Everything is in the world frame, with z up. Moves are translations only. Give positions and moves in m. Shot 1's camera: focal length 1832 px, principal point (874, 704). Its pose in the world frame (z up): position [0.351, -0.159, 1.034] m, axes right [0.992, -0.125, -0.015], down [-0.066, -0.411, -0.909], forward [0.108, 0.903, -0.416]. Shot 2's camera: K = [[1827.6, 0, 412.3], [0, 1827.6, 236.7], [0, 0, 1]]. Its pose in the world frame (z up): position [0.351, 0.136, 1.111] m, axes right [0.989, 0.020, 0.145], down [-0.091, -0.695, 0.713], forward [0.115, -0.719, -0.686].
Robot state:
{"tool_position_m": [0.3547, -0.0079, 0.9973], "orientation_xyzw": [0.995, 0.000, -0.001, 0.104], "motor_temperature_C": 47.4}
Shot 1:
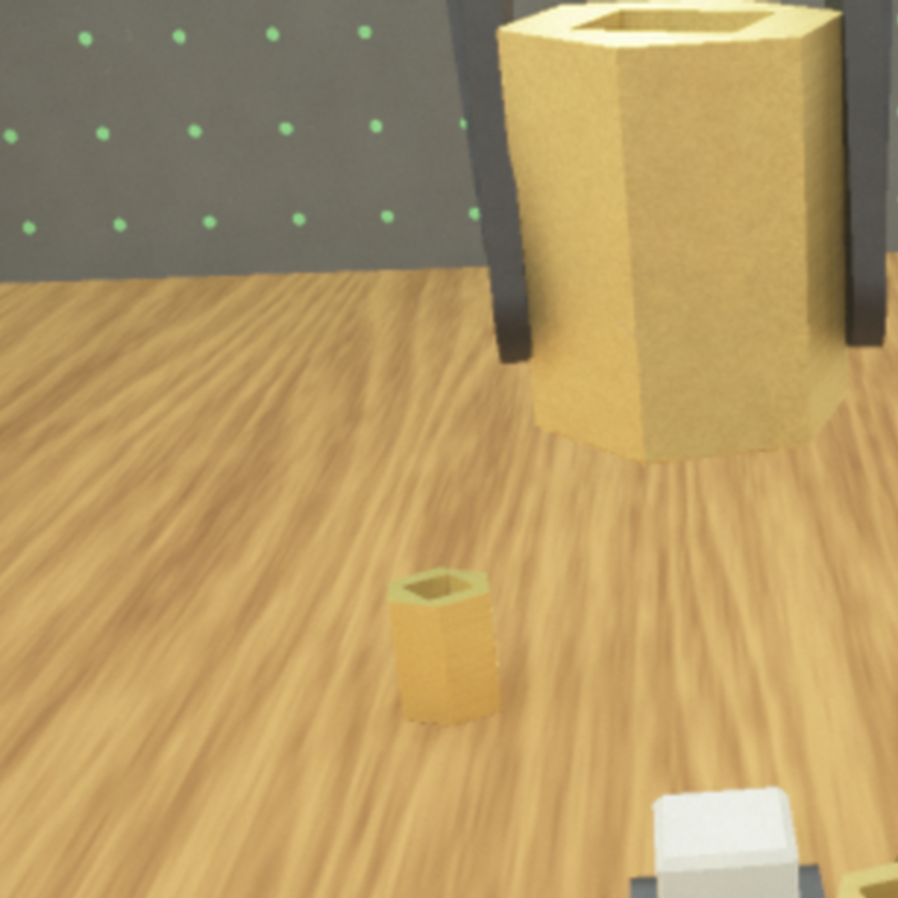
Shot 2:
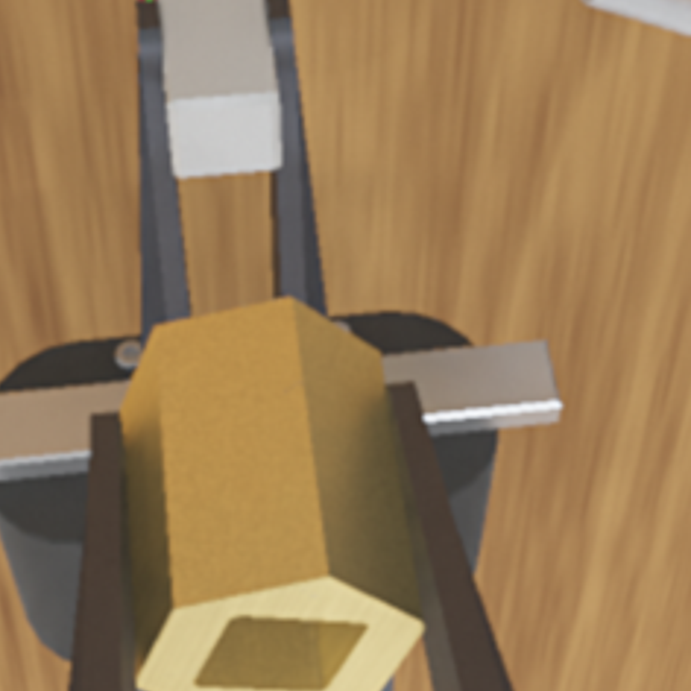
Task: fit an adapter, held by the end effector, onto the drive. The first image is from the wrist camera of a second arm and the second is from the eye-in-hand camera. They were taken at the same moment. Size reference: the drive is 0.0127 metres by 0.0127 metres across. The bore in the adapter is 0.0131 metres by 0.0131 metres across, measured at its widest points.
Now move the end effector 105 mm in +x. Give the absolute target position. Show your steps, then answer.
Now at [0.3547, -0.0079, 0.9973]
Move by [0.1050, 0.0000, 0.0000]
x: 0.3547 + 0.1050 = 0.4597
y: -0.0079 + 0.0000 = -0.0079
z: 0.9973 + 0.0000 = 0.9973
So: [0.4597, -0.0079, 0.9973]
